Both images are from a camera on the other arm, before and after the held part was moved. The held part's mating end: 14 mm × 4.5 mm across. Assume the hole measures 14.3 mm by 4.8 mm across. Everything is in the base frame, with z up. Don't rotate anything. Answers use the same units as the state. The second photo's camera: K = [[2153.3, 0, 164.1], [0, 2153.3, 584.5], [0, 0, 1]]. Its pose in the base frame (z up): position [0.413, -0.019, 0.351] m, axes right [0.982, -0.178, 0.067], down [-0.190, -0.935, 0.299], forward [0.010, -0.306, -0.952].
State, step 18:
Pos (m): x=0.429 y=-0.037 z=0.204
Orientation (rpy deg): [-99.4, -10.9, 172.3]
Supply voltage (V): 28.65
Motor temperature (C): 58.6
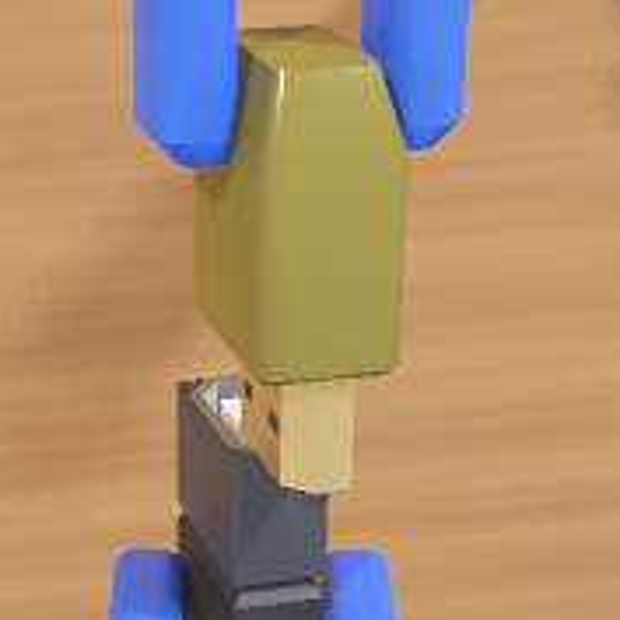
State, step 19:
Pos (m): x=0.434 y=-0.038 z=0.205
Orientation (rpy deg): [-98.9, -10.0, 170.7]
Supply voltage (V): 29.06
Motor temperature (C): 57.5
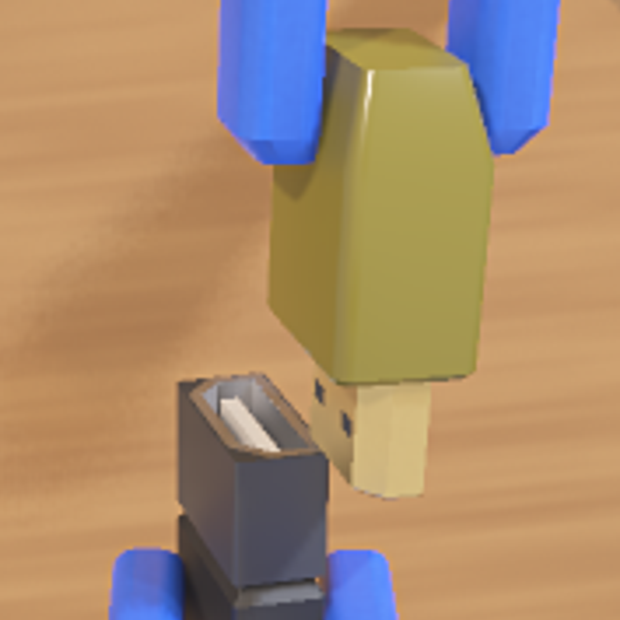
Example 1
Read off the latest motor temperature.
57.5 C
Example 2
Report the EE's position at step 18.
x=0.429 y=-0.037 z=0.204
